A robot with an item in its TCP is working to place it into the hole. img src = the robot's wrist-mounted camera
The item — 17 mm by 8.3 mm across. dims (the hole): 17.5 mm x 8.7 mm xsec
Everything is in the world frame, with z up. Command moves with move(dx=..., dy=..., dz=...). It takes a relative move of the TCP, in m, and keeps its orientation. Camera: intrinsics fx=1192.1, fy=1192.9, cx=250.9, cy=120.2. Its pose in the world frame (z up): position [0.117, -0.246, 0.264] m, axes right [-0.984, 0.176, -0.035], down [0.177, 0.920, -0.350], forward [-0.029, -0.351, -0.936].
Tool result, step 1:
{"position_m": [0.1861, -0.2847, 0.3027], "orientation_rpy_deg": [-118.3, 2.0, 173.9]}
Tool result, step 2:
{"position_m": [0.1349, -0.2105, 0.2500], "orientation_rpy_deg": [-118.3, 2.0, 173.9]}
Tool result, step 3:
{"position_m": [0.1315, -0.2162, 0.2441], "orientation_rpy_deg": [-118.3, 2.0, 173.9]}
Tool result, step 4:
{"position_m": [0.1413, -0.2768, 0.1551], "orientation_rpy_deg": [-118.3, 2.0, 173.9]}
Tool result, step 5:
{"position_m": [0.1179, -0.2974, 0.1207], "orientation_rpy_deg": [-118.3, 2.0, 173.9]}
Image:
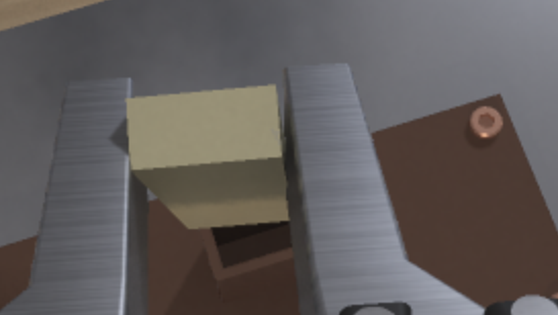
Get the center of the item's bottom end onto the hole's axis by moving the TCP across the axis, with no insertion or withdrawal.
move(dx=-0.0033, dy=-0.0009, dz=0.0000)
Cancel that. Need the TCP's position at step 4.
[0.1413, -0.2768, 0.1551]
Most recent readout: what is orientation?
[-118.3, 2.0, 173.9]
